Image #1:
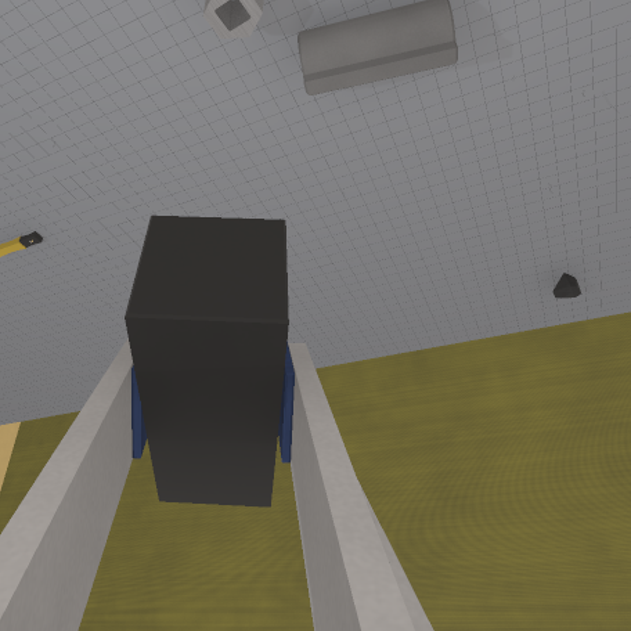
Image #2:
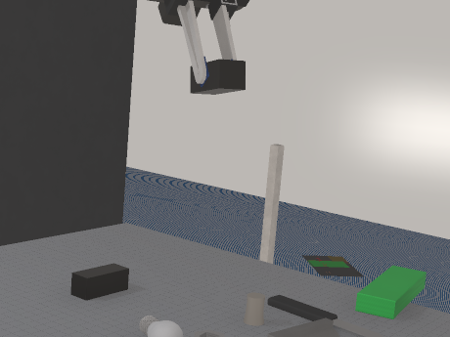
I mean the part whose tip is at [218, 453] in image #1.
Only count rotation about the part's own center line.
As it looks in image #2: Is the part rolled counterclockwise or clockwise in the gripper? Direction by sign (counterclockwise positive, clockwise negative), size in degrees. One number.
2
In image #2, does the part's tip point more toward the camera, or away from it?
toward
